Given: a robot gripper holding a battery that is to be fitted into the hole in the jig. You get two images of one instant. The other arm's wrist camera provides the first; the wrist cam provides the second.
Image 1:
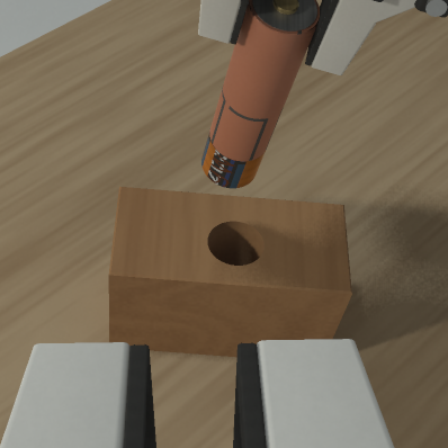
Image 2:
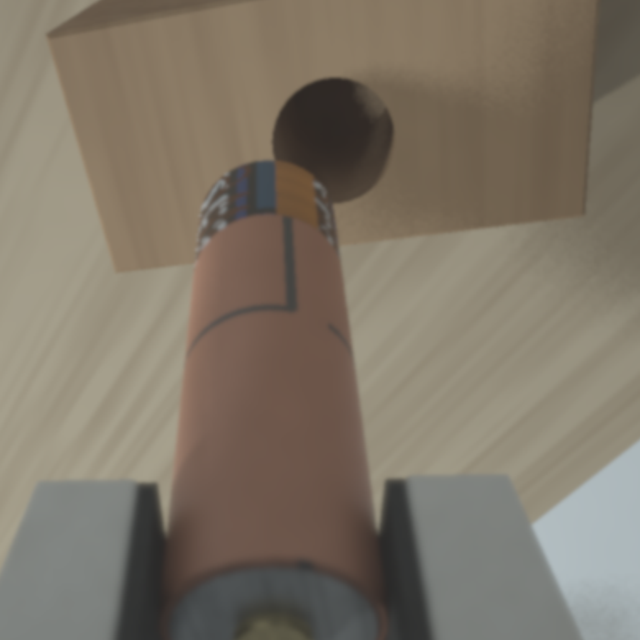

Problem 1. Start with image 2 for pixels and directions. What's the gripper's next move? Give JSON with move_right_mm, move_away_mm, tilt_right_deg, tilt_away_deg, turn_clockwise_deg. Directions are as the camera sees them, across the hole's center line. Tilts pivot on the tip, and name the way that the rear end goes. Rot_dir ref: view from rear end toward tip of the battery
{"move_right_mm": 7.1, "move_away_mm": -1.3, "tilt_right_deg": -8, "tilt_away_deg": -6, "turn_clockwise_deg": 0}
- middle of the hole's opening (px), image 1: (235, 243)
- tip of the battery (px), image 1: (229, 165)
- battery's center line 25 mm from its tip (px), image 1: (247, 113)
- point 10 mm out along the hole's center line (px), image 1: (239, 224)
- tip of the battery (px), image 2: (267, 225)
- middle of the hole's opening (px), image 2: (332, 143)
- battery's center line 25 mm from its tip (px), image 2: (268, 334)
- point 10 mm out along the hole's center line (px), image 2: (329, 162)
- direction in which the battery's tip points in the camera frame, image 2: [0.01, -0.71, 0.70]
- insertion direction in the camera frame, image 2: [0.13, -0.62, 0.78]
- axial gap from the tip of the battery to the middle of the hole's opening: 36.8 mm
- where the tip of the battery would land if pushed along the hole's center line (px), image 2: (290, 142)
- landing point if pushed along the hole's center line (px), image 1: (216, 238)
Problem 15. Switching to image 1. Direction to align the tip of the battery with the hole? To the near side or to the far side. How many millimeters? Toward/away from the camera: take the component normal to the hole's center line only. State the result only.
0.3 mm to the near side
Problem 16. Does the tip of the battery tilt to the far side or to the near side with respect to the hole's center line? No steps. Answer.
far side
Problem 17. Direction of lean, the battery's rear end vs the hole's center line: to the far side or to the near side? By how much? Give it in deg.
7.2° to the near side
